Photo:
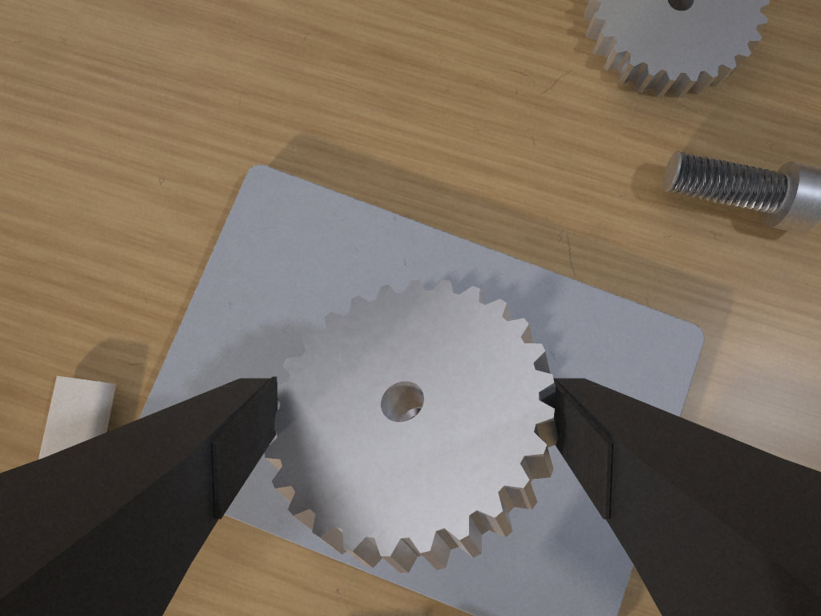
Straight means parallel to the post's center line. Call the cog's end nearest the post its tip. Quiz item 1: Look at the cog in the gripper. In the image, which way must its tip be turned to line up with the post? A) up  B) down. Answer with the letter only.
A
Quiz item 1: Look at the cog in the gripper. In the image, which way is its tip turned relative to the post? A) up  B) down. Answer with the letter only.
B
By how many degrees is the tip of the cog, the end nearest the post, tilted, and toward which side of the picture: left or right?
15.4° to the right
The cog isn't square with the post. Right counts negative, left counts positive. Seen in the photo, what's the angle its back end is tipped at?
15.4°
